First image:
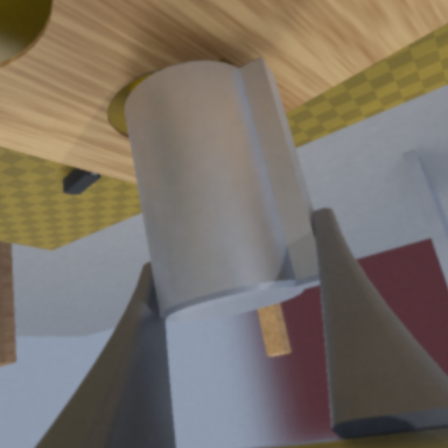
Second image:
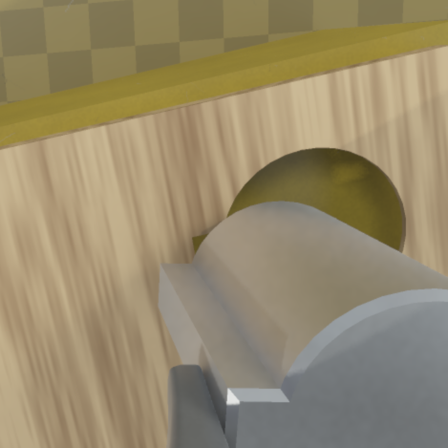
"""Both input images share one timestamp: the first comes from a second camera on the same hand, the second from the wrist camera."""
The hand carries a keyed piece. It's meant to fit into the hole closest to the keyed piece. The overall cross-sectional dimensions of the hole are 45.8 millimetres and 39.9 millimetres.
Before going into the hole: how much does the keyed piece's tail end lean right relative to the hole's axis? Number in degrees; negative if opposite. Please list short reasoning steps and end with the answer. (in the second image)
Leading end at [272, 284]
50 mm back along its center line: [384, 394]
If it were straight, that would be at [390, 404]
The difference has a component of 6.7 px left
At about 7.11 px/mm, that's 6.7 / 7.11 = 0.9 mm
Its tail end leans asin(0.9 / 50) = 1° that way, so its leading end points right
=> -1

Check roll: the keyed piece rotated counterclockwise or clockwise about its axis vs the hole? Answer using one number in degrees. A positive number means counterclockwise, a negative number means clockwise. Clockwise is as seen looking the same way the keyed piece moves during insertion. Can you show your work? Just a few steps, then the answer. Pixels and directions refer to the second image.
Across its leading end, its midline runs from [266, 359] to [279, 206]
Matched to the hole, that would run from [285, 357] to [259, 208]
So it's rolled about 14° clockwise
=> -14

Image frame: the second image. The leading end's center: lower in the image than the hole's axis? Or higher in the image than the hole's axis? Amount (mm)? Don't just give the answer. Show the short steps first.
Leading end at [272, 284], hole at [313, 238]
Gap along the axis ≈ 5.4 mm
Pushed straight in, it lands at [264, 276]
Its miss has a component of 38.3 px down in the image
Scale that way ≈ 4.39 px/mm
Offset = 38.3 / 4.39 = 8.7 mm
=> 8.7 mm lower

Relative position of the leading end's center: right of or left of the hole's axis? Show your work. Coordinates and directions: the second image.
Leading end at [272, 284], hole at [313, 238]
Gap along the axis ≈ 5.4 mm
Pushed straight in, it lands at [264, 276]
Its miss has a component of 45.7 px left
Scale that way ≈ 4.57 px/mm
Offset = 45.7 / 4.57 = 10.0 mm
=> left

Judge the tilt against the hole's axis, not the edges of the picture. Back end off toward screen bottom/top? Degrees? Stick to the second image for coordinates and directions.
Toward screen top, 2°

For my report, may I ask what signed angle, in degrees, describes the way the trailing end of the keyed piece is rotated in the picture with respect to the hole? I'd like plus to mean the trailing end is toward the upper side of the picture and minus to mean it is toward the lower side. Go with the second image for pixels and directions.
+2°
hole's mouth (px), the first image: [171, 110]
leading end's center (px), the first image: [188, 100]
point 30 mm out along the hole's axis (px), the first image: [186, 198]
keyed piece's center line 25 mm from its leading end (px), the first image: [206, 179]
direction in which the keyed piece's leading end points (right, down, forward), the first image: [-0.20, -0.93, 0.31]
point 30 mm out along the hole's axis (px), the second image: [381, 285]
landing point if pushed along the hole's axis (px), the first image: [185, 84]
